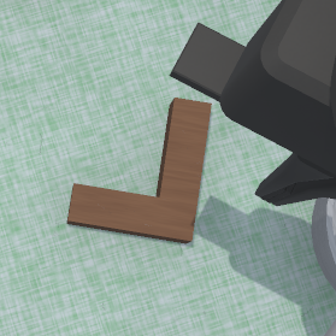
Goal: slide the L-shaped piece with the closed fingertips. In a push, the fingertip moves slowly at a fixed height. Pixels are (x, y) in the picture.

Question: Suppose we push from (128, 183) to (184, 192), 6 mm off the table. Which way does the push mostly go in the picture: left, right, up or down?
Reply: right

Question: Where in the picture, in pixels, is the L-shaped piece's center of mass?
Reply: (154, 186)

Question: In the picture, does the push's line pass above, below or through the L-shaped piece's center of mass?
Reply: Through it

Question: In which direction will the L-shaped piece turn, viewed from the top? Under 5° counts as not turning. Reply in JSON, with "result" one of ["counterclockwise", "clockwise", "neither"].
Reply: {"result": "neither"}
